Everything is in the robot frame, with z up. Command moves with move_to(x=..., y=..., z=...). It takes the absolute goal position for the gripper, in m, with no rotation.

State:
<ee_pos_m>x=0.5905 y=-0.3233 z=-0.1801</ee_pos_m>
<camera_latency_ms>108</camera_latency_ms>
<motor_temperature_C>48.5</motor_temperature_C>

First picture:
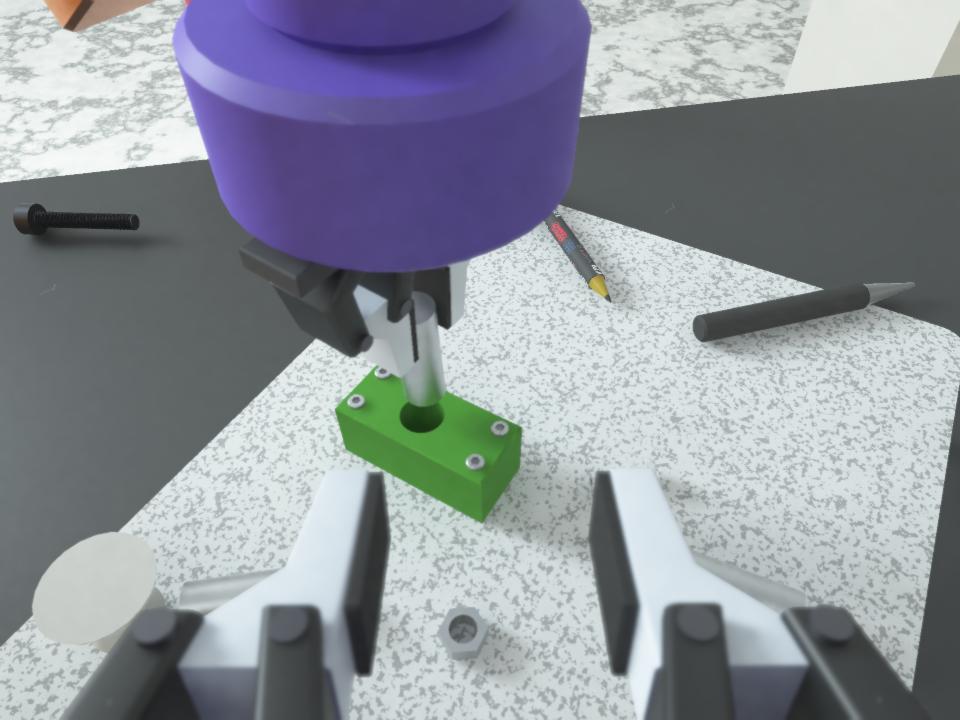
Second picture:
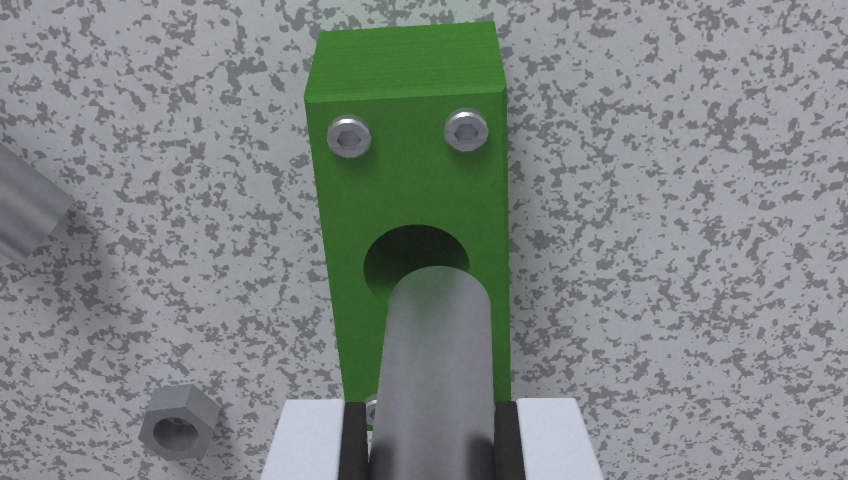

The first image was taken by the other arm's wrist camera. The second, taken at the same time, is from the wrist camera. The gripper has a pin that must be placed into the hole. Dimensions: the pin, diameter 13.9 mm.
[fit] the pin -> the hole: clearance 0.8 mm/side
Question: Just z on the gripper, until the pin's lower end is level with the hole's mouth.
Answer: move_to(x=0.5905, y=-0.3233, z=-0.1900)

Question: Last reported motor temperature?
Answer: 48.5 C
